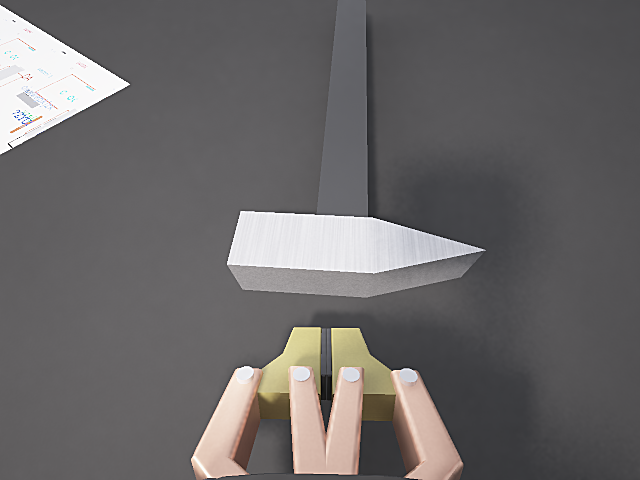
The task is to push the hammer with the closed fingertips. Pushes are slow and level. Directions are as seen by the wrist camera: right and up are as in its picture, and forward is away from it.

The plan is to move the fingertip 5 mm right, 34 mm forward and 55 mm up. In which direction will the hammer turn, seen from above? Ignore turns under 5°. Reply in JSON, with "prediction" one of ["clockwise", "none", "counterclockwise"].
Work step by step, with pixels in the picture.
The push goes from (326, 339) to (335, 193).
In the picture, it goes mostly up.
The center of mass is at (334, 225).
The push's line passes through the center of mass.
Pushing up, through the center of mass, slides it with almost no turn.
Answer: {"prediction": "none"}

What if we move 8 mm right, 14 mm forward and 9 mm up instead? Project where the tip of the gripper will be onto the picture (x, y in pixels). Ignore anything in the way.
(346, 303)

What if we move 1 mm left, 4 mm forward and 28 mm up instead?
(322, 257)

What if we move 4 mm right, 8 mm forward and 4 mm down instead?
(336, 344)

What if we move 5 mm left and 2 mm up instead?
(312, 335)

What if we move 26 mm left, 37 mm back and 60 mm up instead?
(210, 125)
